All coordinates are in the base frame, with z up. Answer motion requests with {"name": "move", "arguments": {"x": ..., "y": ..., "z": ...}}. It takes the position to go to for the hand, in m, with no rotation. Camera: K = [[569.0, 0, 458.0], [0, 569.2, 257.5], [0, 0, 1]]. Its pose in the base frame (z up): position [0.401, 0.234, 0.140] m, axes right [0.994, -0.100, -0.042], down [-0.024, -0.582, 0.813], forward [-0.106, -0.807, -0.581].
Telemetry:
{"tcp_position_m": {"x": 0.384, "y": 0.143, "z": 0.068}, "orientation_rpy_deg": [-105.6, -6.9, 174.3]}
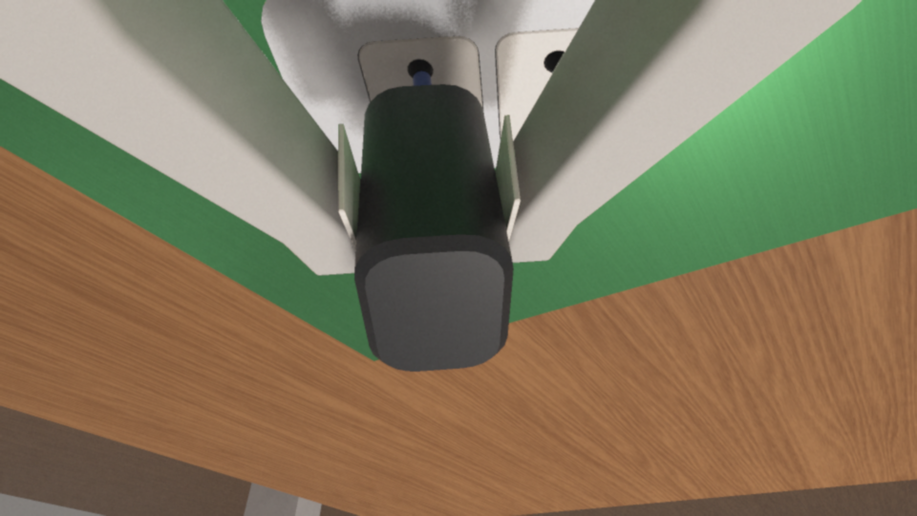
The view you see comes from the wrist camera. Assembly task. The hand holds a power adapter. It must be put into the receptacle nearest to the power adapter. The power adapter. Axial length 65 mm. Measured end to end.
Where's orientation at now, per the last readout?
[-105.6, -6.9, 174.3]
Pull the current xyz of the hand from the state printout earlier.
{"x": 0.384, "y": 0.143, "z": 0.068}
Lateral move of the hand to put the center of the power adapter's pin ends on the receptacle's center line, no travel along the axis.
{"name": "move", "arguments": {"x": 0.384, "y": 0.143, "z": 0.068}}
